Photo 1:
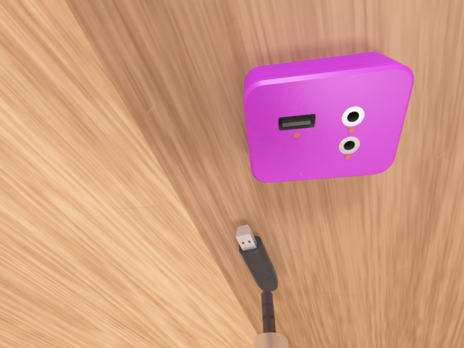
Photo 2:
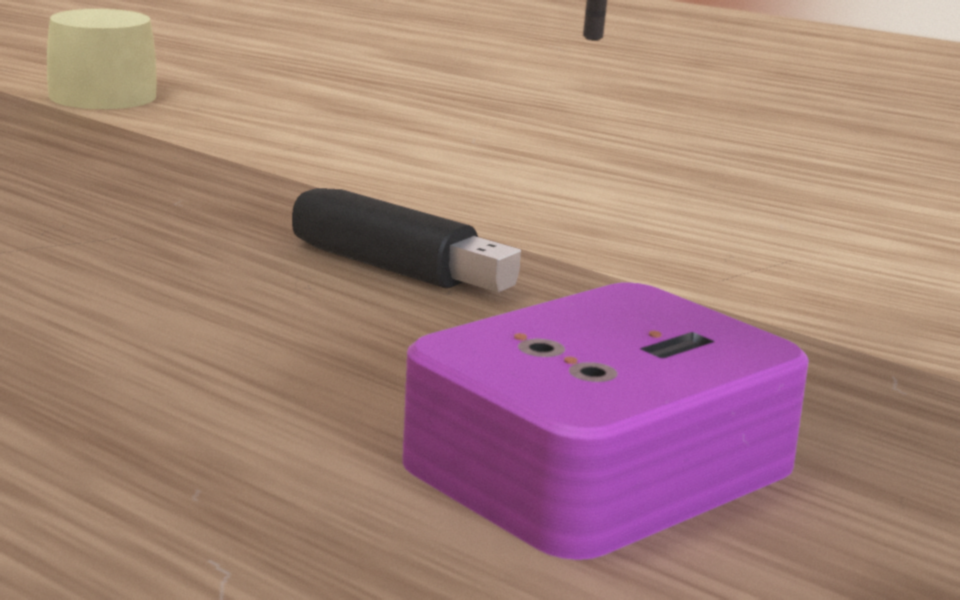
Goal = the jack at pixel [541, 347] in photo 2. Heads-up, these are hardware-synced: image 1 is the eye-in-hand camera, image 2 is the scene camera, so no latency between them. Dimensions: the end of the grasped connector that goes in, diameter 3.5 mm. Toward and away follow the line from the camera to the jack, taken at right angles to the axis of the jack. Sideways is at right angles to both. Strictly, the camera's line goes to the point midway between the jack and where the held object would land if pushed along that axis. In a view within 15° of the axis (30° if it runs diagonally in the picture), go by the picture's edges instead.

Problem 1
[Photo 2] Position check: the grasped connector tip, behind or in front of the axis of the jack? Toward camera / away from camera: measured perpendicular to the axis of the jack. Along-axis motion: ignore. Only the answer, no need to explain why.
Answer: behind
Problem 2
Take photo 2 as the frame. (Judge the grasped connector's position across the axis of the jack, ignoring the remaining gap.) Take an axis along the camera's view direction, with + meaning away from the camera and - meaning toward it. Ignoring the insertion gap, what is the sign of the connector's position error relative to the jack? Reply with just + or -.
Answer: +
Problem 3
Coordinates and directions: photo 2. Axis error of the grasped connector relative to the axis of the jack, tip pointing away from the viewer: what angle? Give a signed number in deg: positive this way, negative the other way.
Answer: +2.8
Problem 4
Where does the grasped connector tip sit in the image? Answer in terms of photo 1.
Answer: x=266, y=292
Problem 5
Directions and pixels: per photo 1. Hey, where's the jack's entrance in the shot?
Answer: x=349, y=145
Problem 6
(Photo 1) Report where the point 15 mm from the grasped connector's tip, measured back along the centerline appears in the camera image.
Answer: x=270, y=345
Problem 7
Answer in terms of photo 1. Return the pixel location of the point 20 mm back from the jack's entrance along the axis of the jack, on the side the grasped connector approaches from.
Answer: x=370, y=178
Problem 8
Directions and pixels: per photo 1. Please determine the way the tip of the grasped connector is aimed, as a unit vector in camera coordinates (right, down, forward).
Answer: [0.04, -0.53, 0.85]
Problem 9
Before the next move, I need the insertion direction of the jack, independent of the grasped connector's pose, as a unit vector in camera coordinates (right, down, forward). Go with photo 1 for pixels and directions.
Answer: [0.05, -0.57, 0.82]
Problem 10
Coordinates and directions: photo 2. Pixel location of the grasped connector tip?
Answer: x=592, y=39
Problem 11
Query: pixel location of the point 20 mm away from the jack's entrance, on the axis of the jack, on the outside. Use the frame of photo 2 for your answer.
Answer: x=550, y=222
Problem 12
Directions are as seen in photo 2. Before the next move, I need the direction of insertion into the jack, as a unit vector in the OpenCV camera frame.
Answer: [-0.06, 0.93, 0.36]
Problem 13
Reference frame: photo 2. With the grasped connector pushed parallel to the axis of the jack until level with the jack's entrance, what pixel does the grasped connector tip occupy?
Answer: x=574, y=258
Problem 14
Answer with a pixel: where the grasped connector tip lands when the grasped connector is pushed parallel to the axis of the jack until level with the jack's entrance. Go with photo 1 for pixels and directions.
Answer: x=261, y=206
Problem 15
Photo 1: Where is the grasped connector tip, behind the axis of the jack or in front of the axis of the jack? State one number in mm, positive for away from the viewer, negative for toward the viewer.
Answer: +18.7
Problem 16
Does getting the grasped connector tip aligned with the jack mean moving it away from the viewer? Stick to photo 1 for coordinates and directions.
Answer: no
